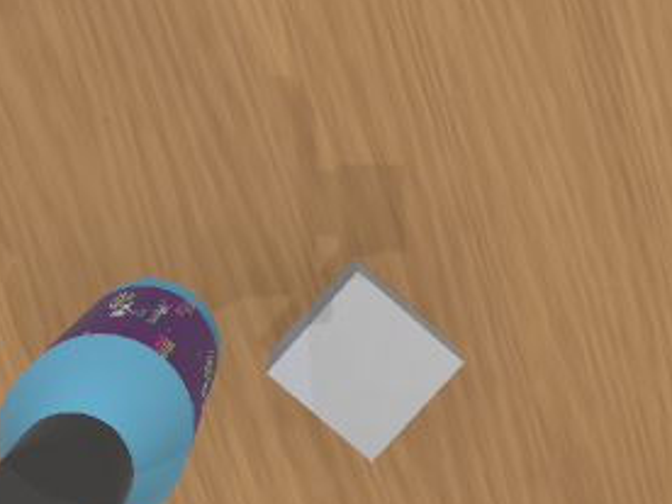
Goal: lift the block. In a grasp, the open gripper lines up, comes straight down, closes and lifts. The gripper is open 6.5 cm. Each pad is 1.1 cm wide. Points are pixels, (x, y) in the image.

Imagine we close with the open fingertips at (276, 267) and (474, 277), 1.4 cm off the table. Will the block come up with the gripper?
No
